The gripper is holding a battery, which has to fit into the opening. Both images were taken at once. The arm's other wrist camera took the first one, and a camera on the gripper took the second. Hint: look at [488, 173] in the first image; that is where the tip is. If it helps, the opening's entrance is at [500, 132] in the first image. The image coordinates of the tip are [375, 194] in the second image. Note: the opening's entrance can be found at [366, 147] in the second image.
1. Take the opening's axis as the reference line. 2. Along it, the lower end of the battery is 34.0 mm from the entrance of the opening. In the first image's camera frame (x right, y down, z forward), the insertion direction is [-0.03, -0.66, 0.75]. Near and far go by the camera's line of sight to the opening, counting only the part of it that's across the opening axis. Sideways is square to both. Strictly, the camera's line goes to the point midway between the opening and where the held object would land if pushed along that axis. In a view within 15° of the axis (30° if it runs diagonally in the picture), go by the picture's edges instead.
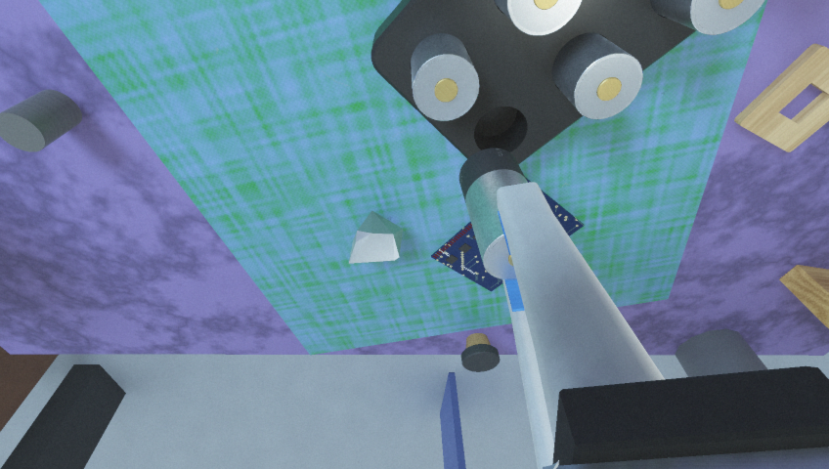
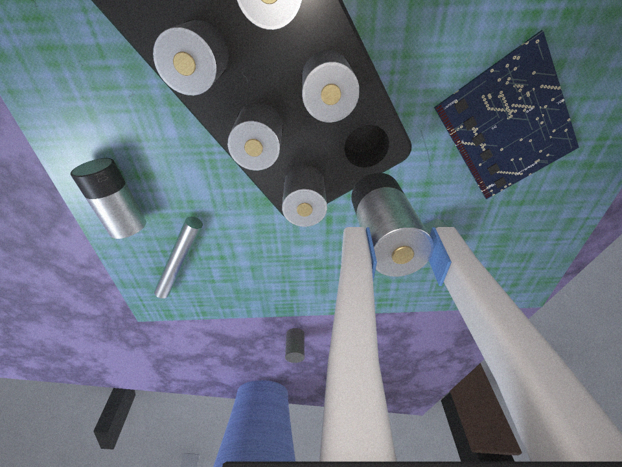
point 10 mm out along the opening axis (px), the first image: [504, 141]
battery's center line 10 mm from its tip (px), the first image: [493, 187]
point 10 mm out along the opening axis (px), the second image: [369, 154]
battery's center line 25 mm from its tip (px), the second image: [386, 220]
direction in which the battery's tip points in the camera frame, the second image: [-0.06, -0.59, 0.81]
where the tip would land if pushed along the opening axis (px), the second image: [365, 165]
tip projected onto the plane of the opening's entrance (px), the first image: [476, 137]
